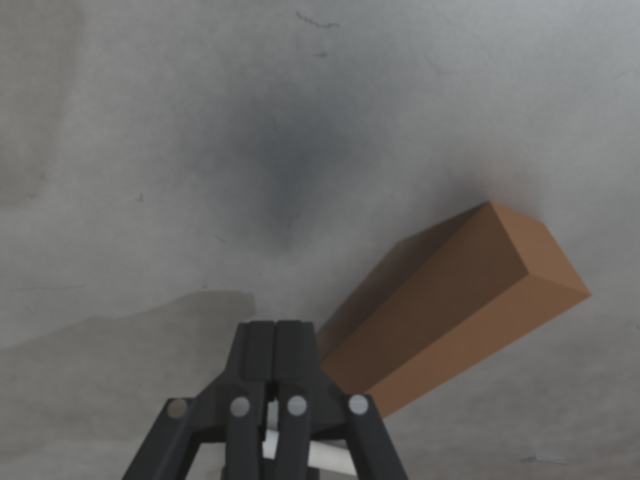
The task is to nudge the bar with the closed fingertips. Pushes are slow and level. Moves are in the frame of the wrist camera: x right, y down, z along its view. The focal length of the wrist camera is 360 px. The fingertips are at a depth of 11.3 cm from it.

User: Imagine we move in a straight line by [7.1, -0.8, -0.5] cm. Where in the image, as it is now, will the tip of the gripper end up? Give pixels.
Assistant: [513, 313]

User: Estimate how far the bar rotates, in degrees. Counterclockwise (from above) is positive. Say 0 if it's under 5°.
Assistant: -24
